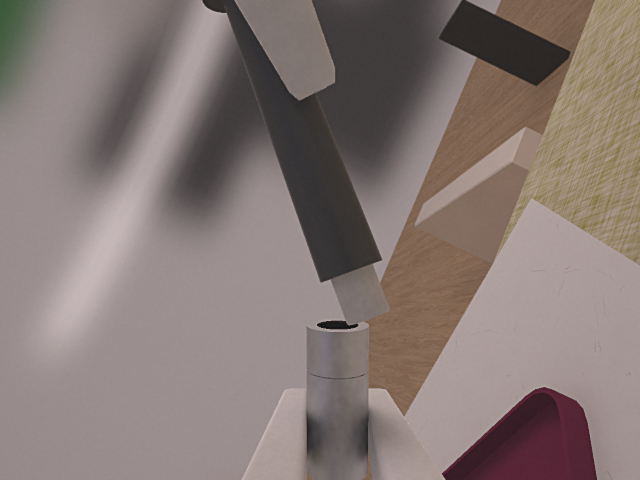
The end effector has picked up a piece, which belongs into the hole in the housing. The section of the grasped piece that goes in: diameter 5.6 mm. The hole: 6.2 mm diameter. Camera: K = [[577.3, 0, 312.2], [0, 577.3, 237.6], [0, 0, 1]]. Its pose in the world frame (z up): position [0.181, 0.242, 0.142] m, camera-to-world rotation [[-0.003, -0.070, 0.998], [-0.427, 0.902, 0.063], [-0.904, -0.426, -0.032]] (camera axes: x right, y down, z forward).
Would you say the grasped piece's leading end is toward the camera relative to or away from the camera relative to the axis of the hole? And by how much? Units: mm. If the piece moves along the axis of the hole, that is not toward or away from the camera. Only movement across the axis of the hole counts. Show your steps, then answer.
Leading end at (368, 317), hole at (337, 324)
Gap along the axis ≈ 5.5 mm
Pushed straight in, it lands at (368, 361)
Its miss has a component of 35.2 px toward the camera
Scale that way ≈ 1.74 px/mm
Offset = 35.2 / 1.74 = 20.2 mm
So: Toward, 20.2 mm
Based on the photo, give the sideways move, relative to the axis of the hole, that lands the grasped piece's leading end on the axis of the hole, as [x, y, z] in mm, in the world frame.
[20.4, 1.2, 2.6]
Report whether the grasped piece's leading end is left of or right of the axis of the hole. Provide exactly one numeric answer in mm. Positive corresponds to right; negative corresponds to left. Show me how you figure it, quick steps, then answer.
Leading end at (368, 317), hole at (337, 324)
Gap along the axis ≈ 5.5 mm
Pushed straight in, it lands at (368, 361)
Its miss has a component of 30.5 px right
Scale that way ≈ 7.07 px/mm
Offset = 30.5 / 7.07 = 4.3 mm
So: 4.3
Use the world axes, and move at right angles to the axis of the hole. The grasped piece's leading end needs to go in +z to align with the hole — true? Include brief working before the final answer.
Move right ≈ -4.3 mm, along [-0.07, -0.43, -0.90]
Move away from the camera ≈ 20.2 mm, along [1.00, -0.03, -0.06]
z: -4.3 × -0.9 + 20.2 × -0.06 = 2.7 mm
So: Yes
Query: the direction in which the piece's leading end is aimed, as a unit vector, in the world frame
[-0.15, 0.69, -0.71]
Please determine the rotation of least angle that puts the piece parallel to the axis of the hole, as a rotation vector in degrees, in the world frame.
[20, -4, -8]
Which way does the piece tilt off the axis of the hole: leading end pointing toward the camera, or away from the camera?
Toward
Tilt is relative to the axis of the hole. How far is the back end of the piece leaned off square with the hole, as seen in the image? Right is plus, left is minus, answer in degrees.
-21°
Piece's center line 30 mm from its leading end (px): (285, 95)
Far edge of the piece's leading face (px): (369, 315)
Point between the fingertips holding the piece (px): (313, 93)
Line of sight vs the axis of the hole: 77 deg
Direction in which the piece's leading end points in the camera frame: [0.35, 0.93, -0.08]
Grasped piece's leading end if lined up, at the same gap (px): (337, 290)
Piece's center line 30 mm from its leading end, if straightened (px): (370, 70)
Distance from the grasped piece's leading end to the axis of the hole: 20.6 mm
